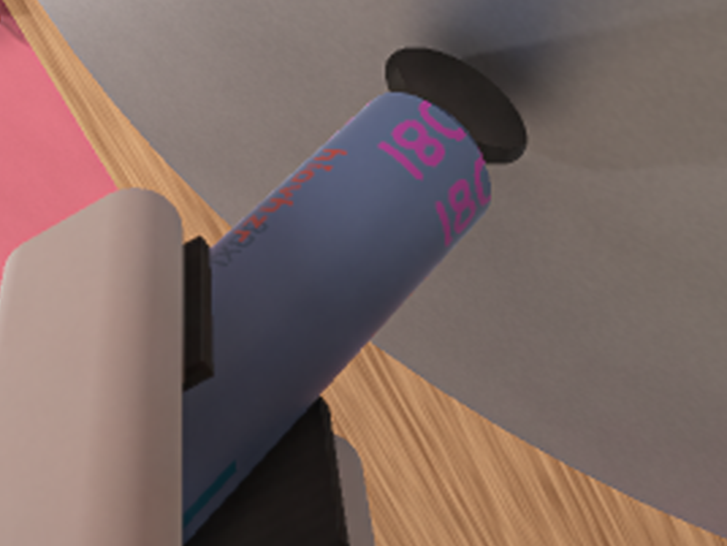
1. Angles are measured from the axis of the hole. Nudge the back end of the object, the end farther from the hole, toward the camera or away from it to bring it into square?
Away from it

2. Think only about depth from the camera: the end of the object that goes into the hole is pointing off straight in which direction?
Away from the camera

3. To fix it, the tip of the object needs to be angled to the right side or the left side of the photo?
It needs to be angled to the left side.

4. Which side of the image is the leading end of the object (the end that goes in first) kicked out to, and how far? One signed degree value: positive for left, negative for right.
-9°

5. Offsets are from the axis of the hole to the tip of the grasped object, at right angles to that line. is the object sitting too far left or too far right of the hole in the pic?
too far right

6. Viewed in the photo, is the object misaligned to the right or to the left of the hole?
Right

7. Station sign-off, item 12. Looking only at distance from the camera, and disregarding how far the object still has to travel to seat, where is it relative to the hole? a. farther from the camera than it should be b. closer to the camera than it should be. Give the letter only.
a

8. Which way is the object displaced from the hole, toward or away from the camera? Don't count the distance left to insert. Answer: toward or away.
away

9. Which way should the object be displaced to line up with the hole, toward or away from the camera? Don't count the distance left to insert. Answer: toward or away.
toward
